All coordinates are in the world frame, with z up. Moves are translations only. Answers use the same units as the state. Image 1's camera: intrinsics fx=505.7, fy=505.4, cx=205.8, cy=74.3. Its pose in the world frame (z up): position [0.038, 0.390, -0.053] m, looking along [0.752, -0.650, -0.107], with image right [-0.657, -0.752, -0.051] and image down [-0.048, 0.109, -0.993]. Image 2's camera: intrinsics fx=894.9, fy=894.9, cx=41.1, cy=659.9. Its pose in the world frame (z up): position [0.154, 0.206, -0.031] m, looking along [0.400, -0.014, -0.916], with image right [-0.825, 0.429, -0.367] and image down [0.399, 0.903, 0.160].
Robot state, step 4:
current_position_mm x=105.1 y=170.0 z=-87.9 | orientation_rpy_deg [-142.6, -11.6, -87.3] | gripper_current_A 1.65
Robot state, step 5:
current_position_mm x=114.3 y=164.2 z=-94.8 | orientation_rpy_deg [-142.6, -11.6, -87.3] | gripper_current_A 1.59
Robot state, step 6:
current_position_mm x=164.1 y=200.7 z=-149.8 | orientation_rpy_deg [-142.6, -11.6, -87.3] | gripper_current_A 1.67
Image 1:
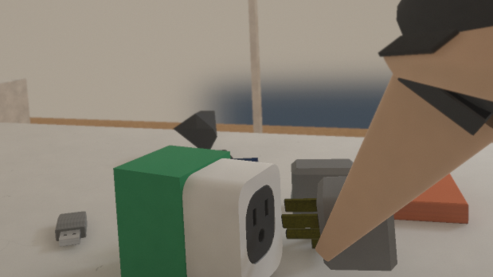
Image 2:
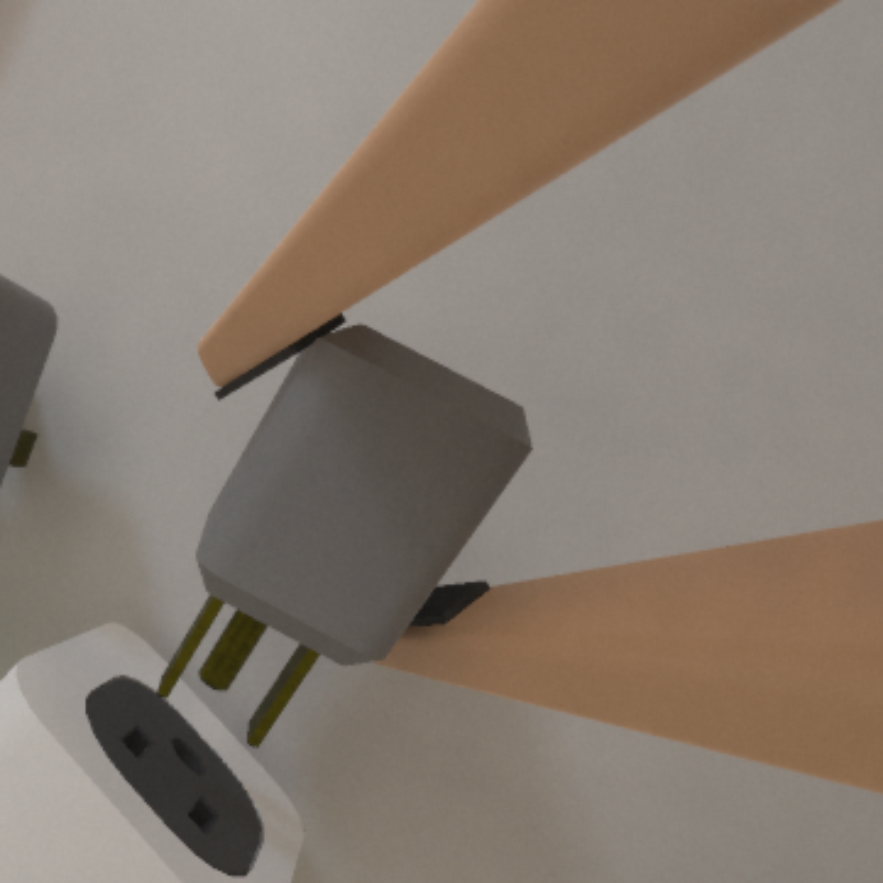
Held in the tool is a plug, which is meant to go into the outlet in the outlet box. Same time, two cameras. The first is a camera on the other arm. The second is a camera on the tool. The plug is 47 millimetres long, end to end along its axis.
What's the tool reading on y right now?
200.7

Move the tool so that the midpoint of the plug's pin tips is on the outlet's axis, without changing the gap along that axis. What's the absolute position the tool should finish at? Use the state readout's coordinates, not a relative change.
x=162.8 y=204.9 z=-150.2

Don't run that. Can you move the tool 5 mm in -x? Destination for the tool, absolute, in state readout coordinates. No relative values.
x=159.1 y=200.7 z=-149.8

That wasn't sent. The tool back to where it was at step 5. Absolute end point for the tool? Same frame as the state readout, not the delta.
x=114.3 y=164.2 z=-94.8

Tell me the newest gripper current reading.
1.67 A
